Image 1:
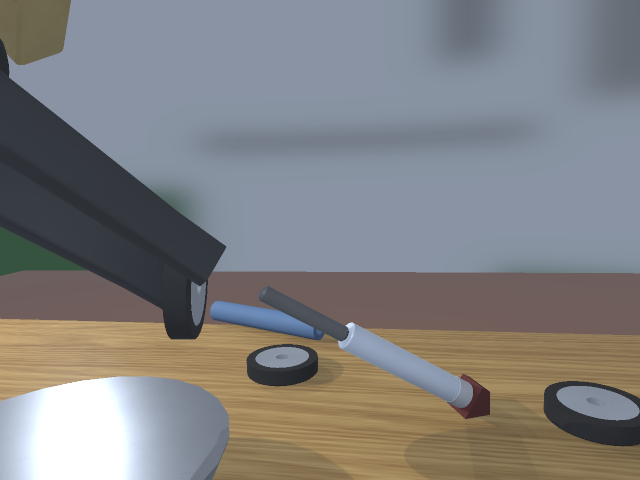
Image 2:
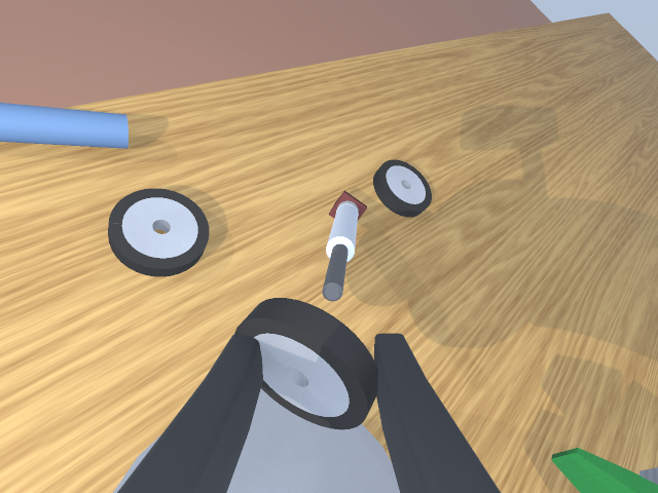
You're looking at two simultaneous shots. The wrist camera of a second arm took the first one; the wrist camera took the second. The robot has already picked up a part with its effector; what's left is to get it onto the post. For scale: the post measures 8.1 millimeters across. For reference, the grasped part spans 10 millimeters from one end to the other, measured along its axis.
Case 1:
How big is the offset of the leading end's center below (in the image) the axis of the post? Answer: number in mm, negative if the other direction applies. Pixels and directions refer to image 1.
+10
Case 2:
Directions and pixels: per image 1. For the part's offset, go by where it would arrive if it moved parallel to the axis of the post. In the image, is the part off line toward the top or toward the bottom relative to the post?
Toward the bottom
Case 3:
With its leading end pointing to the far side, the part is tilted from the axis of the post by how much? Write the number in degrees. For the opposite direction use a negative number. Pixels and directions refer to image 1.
-15
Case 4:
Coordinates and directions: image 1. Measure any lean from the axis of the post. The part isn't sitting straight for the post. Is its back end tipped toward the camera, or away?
Away
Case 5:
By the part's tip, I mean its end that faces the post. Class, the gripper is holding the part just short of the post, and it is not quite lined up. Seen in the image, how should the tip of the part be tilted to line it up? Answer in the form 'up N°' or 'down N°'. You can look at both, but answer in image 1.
down 26°
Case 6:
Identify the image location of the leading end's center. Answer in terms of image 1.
(199, 285)
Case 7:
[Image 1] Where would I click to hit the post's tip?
(261, 291)
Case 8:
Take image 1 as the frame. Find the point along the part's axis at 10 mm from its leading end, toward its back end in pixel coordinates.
(177, 284)
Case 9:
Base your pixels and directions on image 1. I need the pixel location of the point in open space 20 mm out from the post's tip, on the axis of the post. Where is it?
(224, 273)
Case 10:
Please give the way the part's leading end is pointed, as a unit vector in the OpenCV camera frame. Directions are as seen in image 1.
[1.00, 0.02, 0.09]
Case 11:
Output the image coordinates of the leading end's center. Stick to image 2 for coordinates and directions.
(312, 353)
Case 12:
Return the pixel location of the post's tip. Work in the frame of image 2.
(332, 293)
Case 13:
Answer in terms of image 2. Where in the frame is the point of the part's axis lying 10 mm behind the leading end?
(296, 376)
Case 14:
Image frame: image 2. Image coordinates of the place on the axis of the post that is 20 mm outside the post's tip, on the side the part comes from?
(327, 318)
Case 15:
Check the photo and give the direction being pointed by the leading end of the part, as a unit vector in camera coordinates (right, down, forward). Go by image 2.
[0.47, -0.55, 0.69]
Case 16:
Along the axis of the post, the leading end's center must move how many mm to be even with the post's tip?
27 mm
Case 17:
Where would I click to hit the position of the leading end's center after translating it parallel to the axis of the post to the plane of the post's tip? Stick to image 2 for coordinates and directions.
(321, 313)
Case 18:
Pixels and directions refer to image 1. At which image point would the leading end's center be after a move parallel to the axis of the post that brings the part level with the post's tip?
(251, 311)
